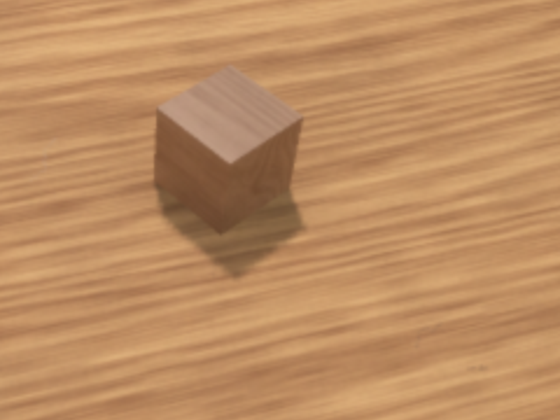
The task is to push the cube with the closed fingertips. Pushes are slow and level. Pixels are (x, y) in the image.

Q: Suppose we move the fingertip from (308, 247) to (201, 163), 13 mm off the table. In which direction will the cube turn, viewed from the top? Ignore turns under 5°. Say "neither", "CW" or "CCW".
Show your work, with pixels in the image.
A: In the image, it goes mostly left.
The center of mass is at (225, 149). Projected to the push's height, it's at (227, 138).
The push's line passes below the center of mass.
Pushing left, below the center of mass, turns it clockwise.
Answer: CW
